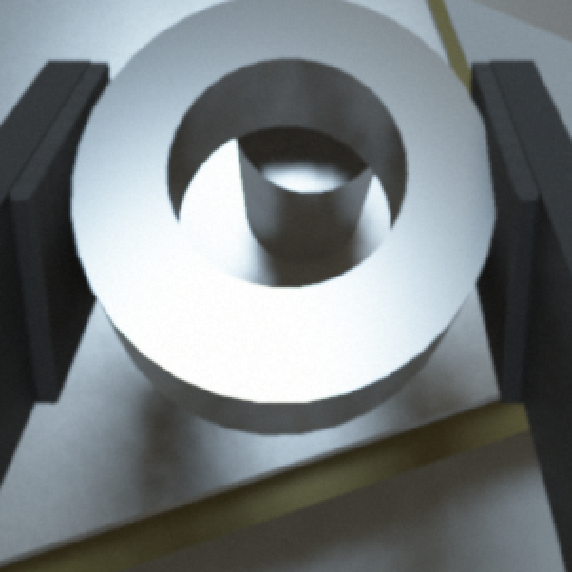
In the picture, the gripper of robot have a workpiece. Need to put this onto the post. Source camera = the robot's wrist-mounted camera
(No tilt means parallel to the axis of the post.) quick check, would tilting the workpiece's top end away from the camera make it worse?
yes

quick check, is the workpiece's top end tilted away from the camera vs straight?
yes

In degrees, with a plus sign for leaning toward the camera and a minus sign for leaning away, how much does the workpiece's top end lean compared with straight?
-7.4°

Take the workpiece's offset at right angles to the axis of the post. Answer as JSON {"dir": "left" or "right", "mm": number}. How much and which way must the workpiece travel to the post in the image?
{"dir": "right", "mm": 2.3}

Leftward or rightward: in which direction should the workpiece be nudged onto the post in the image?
Rightward

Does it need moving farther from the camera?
Yes.
